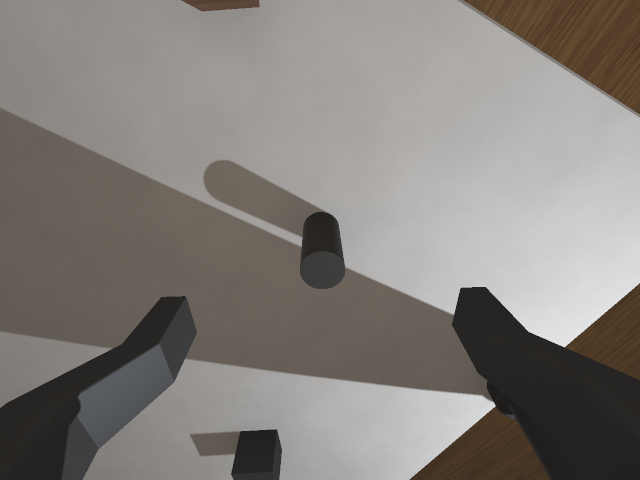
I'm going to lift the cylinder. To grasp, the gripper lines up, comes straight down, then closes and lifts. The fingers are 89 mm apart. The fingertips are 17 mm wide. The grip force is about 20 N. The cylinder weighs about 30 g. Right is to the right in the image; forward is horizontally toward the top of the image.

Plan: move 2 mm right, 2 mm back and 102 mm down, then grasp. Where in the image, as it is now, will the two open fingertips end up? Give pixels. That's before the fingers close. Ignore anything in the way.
(252, 206) and (393, 202)

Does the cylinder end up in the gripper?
No
